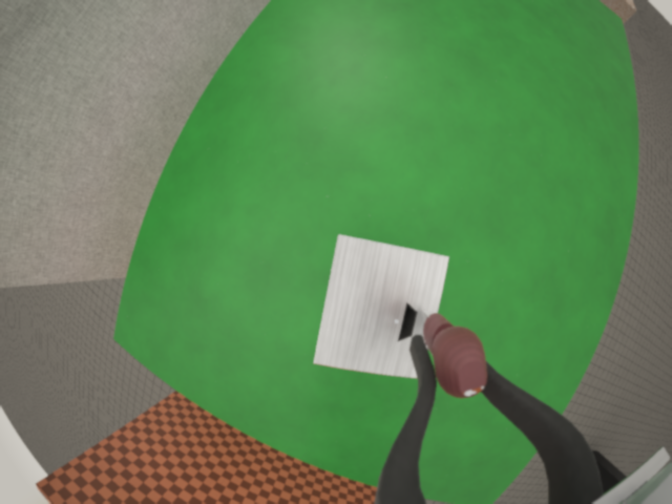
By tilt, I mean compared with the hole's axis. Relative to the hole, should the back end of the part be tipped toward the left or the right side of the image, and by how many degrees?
Toward the right side, 8 degrees
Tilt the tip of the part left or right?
Left
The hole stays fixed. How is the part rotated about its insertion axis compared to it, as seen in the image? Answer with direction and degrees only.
counterclockwise 24 degrees
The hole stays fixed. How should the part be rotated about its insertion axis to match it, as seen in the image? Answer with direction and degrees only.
clockwise 24 degrees
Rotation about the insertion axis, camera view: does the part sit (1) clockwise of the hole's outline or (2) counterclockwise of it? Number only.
2
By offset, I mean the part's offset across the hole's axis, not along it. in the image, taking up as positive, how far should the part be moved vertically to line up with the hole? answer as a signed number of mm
+0.8 mm
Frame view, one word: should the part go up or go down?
up
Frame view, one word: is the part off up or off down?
down
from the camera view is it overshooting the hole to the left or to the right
to the right
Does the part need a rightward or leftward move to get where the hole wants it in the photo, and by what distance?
Leftward, 10.7 mm
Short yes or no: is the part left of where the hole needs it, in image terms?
No
